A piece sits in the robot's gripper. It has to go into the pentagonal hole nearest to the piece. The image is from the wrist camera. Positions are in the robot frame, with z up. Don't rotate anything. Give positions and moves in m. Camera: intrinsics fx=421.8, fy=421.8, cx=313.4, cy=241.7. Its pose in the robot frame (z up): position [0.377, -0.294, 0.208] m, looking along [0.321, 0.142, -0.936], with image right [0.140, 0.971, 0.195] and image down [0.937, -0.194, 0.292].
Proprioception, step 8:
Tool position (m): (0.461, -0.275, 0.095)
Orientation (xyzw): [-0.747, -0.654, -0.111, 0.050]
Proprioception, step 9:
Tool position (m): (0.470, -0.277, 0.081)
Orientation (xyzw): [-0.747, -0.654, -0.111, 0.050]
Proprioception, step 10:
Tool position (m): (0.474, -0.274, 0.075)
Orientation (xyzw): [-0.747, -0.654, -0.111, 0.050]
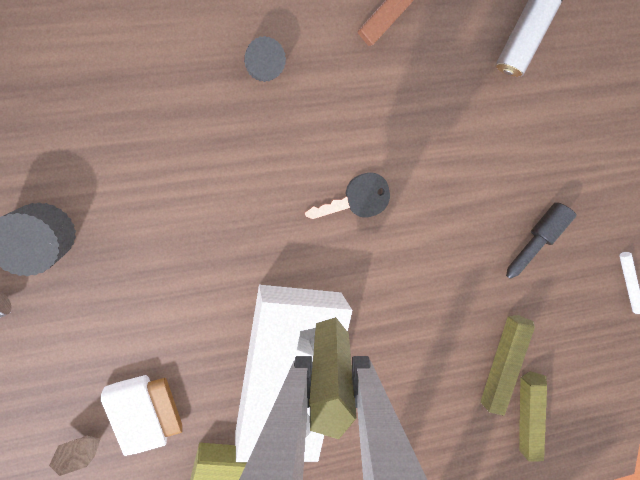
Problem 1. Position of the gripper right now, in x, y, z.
(0.474, -0.274, 0.075)

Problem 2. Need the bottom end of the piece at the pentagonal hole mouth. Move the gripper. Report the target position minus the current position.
(0.013, -0.007, -0.017)

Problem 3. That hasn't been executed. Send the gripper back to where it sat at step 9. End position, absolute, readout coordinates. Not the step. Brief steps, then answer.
Now at (0.474, -0.274, 0.075)
Move by (-0.004, -0.003, 0.006)
x: 0.474 - 0.004 = 0.470
y: -0.274 - 0.003 = -0.277
z: 0.075 + 0.006 = 0.081
=> (0.470, -0.277, 0.081)

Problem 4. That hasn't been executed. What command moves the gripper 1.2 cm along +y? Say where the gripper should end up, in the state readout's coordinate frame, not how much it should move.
(0.474, -0.262, 0.075)

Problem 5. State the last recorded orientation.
[-0.747, -0.654, -0.111, 0.050]
